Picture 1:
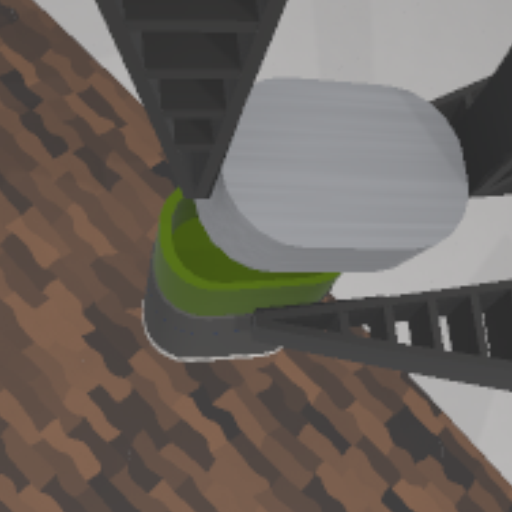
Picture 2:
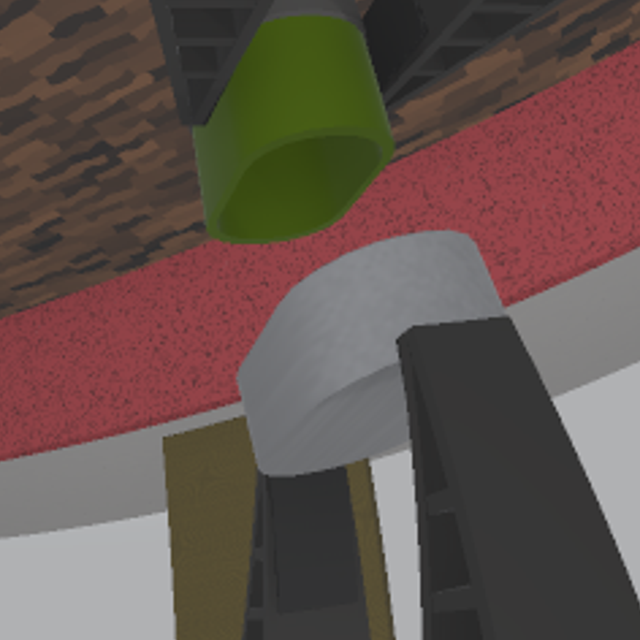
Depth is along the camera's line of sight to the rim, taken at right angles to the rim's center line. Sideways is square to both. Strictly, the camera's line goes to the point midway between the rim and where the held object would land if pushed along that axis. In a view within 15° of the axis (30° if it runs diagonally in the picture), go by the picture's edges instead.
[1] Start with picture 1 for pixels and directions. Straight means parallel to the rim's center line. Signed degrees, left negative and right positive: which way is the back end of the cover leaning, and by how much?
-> +11°
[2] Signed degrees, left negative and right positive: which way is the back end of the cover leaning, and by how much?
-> +11°
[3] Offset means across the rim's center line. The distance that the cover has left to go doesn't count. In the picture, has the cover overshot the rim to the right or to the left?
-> It has overshot to the right.
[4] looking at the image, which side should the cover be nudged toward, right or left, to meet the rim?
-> left
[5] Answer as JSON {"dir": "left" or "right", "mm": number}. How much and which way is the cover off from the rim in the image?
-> {"dir": "right", "mm": 6.7}
